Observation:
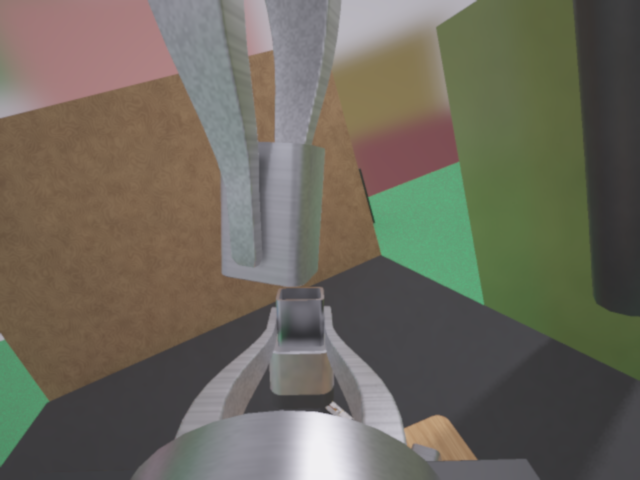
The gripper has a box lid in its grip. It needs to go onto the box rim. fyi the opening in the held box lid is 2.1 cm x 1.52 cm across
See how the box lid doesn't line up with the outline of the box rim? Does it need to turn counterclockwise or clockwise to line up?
counterclockwise
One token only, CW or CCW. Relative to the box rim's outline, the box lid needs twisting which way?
CCW
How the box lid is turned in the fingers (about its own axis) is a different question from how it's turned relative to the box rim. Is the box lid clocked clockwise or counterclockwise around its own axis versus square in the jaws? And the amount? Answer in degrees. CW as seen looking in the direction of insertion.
Counterclockwise, 8°
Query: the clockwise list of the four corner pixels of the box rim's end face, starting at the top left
[278, 287], [323, 286], [324, 299], [275, 300]
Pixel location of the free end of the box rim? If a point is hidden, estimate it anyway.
[300, 293]
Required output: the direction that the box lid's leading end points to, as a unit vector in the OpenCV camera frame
[-0.06, 0.97, 0.22]
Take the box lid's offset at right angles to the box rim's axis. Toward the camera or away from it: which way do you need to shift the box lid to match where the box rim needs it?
Away
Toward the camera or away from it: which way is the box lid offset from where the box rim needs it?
Toward
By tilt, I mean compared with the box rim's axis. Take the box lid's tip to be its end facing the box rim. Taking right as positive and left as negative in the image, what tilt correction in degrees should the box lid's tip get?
4°
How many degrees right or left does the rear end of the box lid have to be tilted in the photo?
4° left.
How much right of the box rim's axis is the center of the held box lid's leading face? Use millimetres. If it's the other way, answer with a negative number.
-9
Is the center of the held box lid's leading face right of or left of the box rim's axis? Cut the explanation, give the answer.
Left
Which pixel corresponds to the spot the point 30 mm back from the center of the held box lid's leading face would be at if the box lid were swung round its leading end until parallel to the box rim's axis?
[266, 159]
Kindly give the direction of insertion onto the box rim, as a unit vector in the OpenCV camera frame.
[0.01, 0.97, 0.24]
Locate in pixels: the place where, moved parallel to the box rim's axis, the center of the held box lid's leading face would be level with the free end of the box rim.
[274, 350]
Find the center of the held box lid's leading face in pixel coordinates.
[271, 271]
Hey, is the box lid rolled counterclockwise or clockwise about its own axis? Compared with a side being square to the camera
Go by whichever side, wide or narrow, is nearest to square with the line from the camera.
Clockwise
